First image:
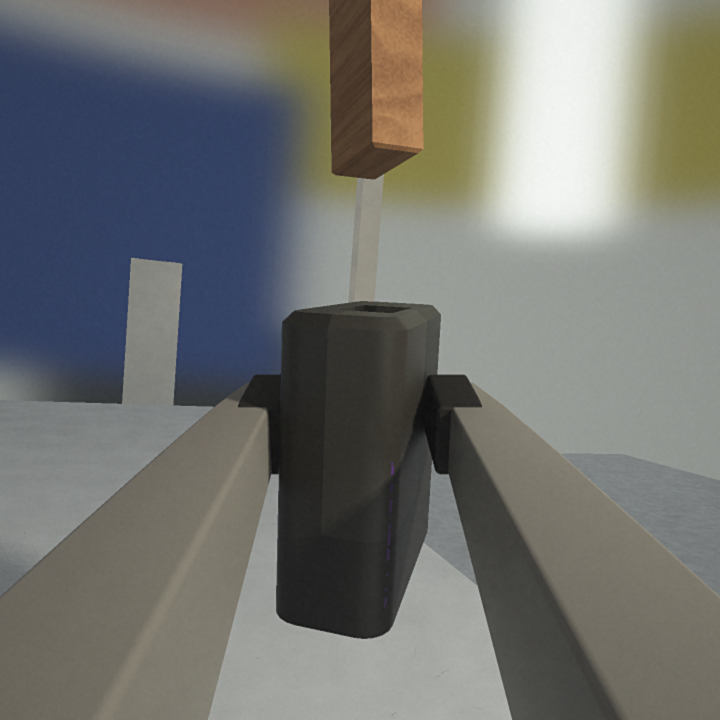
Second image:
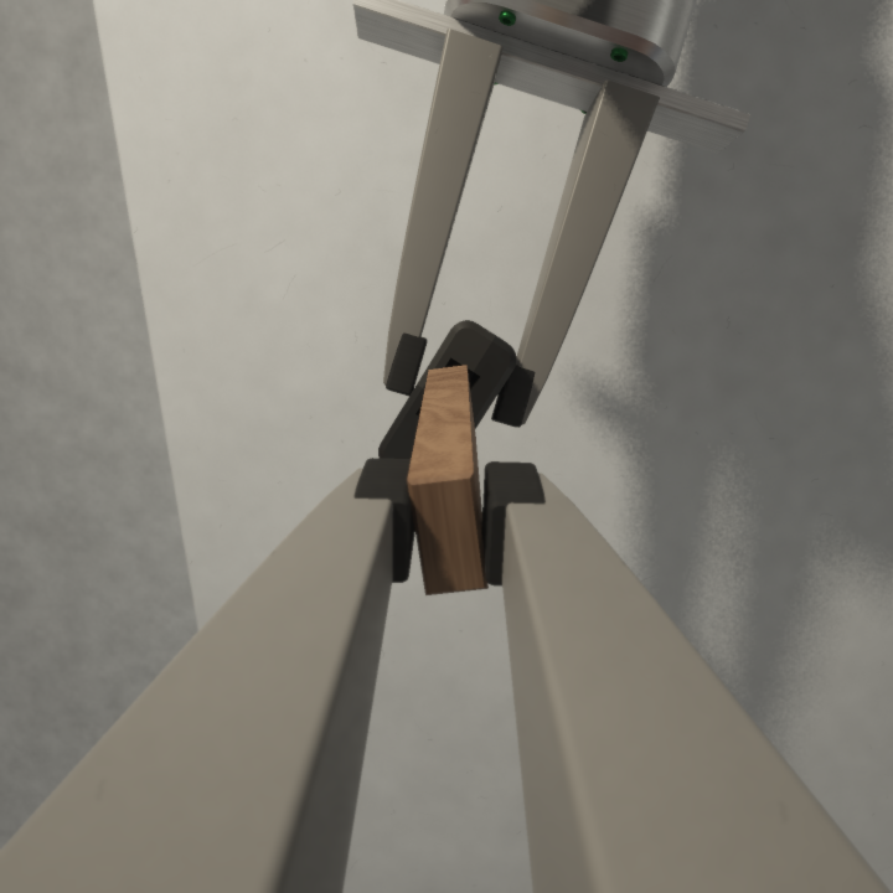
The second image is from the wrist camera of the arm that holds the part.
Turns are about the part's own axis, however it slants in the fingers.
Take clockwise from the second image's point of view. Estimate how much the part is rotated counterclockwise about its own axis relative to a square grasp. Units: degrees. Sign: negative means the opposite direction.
9
